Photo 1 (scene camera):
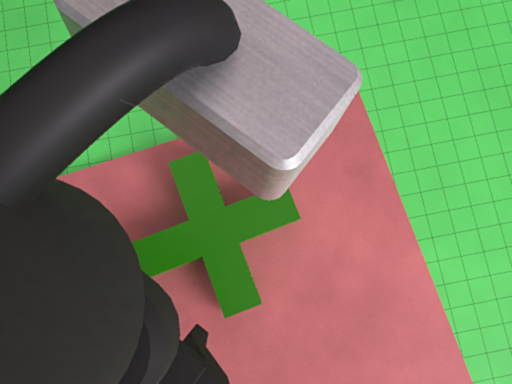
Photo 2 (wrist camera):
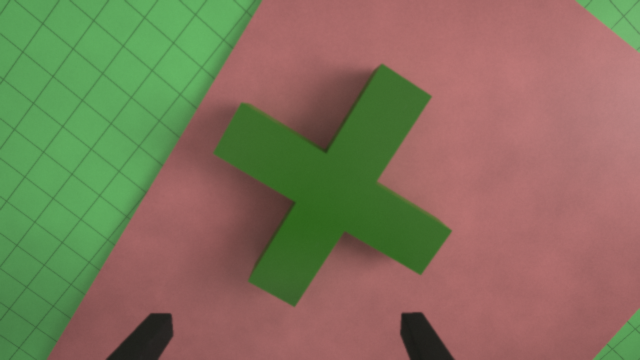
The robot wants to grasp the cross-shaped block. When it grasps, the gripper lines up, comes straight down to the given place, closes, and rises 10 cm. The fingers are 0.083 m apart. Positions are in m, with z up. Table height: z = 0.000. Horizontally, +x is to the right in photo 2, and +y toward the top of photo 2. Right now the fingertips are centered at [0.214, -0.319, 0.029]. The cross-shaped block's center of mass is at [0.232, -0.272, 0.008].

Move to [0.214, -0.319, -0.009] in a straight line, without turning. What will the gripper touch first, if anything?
The table

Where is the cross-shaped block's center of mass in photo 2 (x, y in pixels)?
[334, 188]
